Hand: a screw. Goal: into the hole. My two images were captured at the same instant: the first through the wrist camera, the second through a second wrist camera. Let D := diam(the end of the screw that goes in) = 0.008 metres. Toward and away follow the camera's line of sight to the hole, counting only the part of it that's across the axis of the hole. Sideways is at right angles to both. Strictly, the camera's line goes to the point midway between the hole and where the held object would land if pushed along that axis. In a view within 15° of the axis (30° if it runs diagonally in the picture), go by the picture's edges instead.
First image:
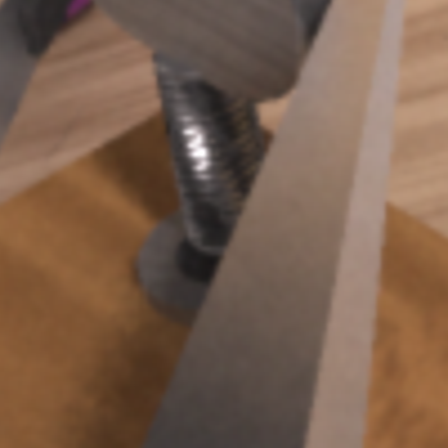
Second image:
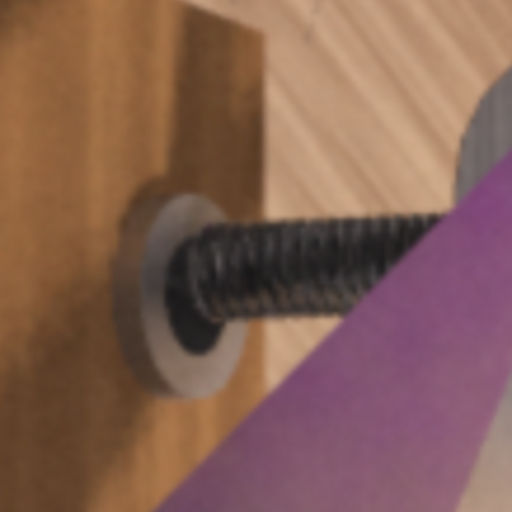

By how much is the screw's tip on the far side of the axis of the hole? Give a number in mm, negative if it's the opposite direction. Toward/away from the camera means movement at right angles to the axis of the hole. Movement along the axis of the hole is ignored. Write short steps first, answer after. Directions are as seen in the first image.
The first image: leading end at (231, 227), hole at (228, 249)
The second image: leading end at (212, 272), hole at (196, 296)
Let g be the gap along the axis, d the offset away from the first image's camera, and s the offset to the right in the first image
s ≈ 0.6 mm
In the first image it looks 1.9 mm out along the axis: 0.76 g + 0.65 d = 1.9
In the second image it looks -1.8 mm across the axis (down is positive): -0.79 d + 0.62 s = -1.8
Solving: g = 0.1 mm, d = 2.7 mm
So: 2.7
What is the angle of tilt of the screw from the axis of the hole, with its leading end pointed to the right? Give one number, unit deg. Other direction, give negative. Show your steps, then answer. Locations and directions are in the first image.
Leading end at (231, 227)
20 mm back along its center line: (200, 51)
If it were straight, that would be at (200, 51)
The difference has a component of 0.0 px to the right
At about 12.32 px/mm, that's 0.0 / 12.32 = 0.0 mm
Its back end leans asin(0.0 / 20) = 0° that way
So: 0
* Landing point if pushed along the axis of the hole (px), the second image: (210, 272)
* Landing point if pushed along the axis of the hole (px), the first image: (231, 228)
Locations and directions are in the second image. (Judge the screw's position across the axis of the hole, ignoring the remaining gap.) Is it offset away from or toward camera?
Away
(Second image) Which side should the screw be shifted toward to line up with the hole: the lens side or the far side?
the lens side
